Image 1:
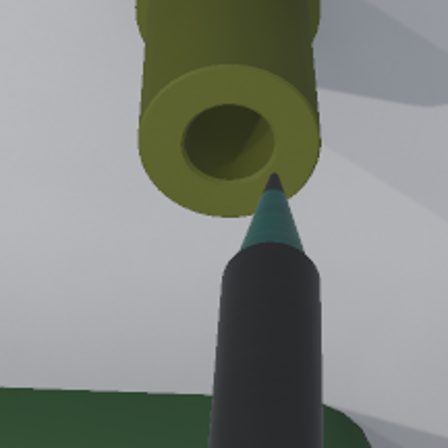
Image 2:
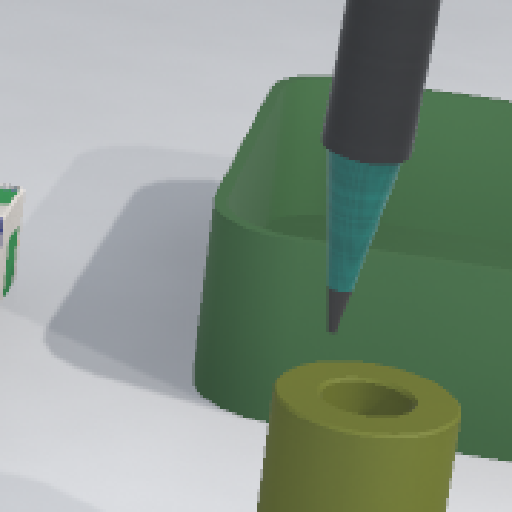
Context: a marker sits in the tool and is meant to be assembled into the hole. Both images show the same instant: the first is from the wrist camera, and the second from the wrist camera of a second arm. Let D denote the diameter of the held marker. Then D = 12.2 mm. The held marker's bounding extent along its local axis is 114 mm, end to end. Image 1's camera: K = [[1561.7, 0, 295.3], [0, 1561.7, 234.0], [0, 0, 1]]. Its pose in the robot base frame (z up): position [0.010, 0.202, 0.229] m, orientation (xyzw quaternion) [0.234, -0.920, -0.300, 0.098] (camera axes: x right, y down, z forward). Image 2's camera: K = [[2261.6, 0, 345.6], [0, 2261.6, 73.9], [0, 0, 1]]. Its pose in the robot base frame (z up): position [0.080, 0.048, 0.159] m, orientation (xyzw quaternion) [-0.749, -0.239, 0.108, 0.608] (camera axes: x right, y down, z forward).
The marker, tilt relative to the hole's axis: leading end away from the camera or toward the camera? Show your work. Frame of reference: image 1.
If it were straight, the marker would be seen about 35° from end-on
It's seen about 29° from end-on
Its rear end leans 35 - 29 = 6° toward the camera, so its leading end points away from the camera
Answer: Away
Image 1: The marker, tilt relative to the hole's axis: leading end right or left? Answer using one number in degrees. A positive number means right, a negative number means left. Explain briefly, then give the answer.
Leading end at (274, 176)
50 mm back along its center line: (267, 394)
If it were straight, that would be at (287, 429)
The difference has a component of 18.6 px left
At about 8.99 px/mm, that's 18.6 / 8.99 = 2.1 mm
Its rear end leans asin(2.1 / 50) = 2° that way, so its leading end points right
Answer: 2
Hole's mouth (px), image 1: (229, 145)
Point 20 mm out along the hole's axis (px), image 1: (230, 228)
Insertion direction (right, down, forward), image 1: [-0.04, -0.60, 0.80]
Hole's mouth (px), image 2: (367, 396)
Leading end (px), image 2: (331, 330)
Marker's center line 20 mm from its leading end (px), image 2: (356, 197)
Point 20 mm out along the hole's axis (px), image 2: (386, 259)
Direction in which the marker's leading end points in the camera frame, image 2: [-0.17, 0.93, 0.33]
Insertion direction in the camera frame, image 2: [-0.13, 0.96, 0.24]
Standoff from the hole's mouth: 9.1 mm
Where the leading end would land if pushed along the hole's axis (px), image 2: (323, 392)
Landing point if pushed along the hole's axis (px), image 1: (272, 140)
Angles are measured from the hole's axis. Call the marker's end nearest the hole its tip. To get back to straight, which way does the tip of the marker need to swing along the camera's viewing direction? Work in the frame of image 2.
Toward the camera
